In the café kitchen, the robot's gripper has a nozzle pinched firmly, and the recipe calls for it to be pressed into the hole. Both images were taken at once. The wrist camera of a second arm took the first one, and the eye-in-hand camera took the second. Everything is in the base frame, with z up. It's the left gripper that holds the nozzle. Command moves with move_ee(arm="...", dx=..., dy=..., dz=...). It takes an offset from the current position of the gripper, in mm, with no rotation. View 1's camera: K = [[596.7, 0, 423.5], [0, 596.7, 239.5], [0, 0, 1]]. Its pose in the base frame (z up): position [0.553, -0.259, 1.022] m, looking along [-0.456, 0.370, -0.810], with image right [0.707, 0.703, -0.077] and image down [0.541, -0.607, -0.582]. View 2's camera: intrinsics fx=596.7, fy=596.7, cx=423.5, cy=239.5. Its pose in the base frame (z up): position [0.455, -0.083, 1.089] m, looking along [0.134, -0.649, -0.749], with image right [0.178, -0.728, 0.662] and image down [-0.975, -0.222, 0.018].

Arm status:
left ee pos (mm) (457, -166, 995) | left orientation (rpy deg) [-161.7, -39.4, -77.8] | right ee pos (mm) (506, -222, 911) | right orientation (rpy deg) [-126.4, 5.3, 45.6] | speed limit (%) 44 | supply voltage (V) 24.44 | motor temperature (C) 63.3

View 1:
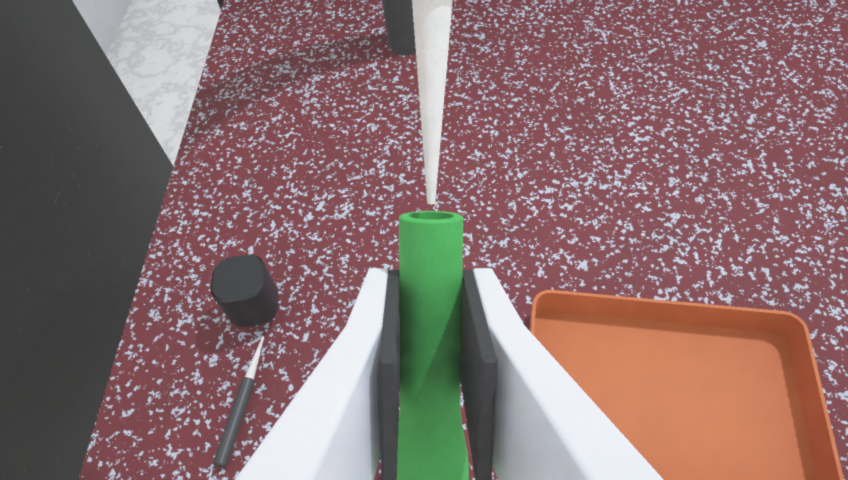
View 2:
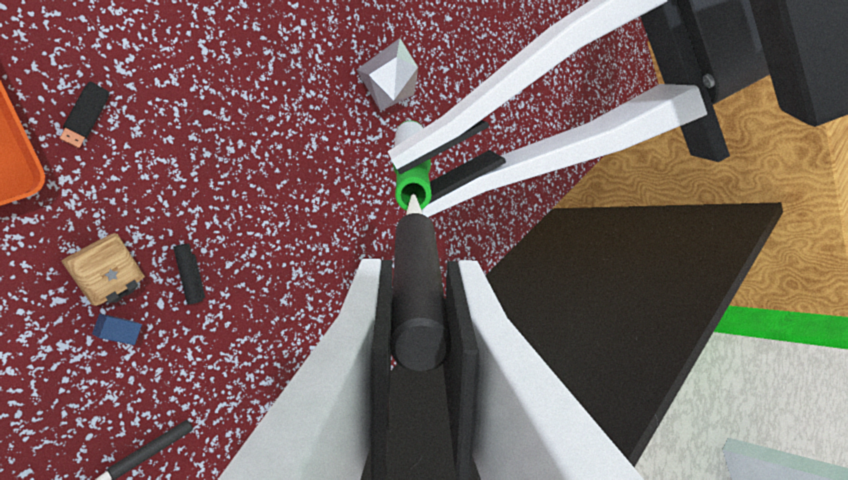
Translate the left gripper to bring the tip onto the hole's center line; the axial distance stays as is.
move_ee(arm="left", dx=0, dy=0, dz=0)
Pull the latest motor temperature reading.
63.3 C
